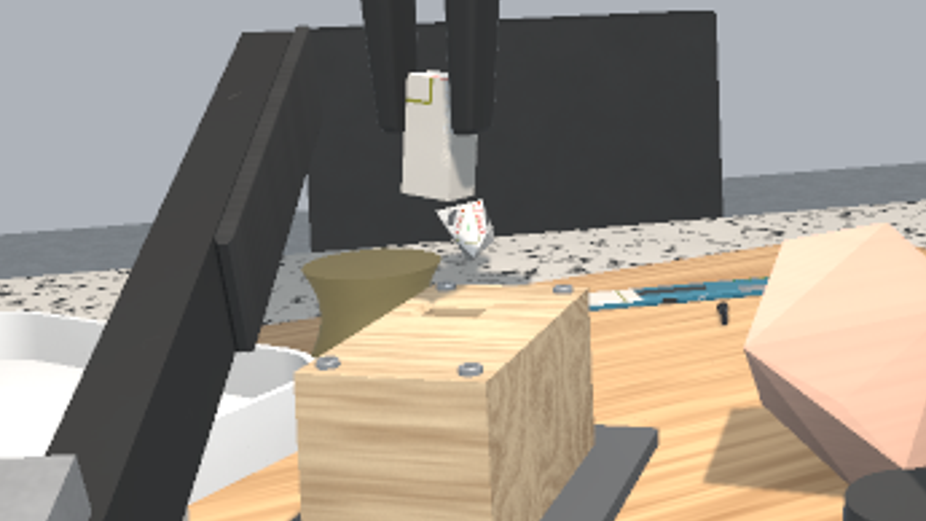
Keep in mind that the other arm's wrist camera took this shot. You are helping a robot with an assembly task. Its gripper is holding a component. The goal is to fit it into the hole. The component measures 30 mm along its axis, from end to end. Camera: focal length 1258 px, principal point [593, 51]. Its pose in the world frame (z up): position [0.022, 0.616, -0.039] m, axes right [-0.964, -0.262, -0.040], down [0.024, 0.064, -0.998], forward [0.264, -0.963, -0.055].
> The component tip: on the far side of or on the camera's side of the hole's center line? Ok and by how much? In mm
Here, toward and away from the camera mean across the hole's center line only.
Unclear from this view: somewhere between 12.0 mm to the camera's side and 0.0 mm. A closer look or another angle would help.

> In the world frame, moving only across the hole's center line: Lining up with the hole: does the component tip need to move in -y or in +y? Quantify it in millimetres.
-y, 5.6 mm

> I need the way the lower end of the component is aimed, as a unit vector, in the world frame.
[0.11, 0.00, -0.99]

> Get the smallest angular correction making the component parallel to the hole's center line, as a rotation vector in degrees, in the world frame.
[0, 6, 0]

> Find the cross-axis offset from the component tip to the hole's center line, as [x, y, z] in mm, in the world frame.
[-0.2, -5.6, 0.0]

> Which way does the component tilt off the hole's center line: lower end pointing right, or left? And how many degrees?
left, 5.7 degrees

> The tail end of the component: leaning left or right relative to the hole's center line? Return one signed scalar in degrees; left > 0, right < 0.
-5.7

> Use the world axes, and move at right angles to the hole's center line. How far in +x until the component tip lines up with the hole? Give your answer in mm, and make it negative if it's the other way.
-0.2

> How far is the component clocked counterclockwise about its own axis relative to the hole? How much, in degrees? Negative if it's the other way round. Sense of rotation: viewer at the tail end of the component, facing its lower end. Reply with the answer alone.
-13.9

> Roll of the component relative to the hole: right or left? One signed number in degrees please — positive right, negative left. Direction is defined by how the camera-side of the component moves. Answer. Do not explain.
-13.9

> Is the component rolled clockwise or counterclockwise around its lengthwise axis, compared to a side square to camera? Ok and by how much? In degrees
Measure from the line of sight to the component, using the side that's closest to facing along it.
clockwise, 35.6 degrees

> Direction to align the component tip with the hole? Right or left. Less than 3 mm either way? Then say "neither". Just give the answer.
neither

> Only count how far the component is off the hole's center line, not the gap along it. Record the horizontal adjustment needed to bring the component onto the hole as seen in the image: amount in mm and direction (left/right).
2.3 mm right

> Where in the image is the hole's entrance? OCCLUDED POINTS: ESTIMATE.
[452, 308]

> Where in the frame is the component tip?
[437, 194]

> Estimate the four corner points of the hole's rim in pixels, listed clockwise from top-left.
[414, 313], [432, 301], [489, 302], [472, 315]

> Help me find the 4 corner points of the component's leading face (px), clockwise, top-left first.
[401, 193], [427, 187], [474, 195], [448, 201]

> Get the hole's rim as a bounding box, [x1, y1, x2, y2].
[414, 301, 489, 315]

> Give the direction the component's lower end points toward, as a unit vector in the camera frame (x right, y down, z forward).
[-0.06, 0.99, 0.08]

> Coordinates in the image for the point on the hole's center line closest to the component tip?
[446, 190]

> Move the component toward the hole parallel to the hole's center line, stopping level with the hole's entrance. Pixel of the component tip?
[443, 313]
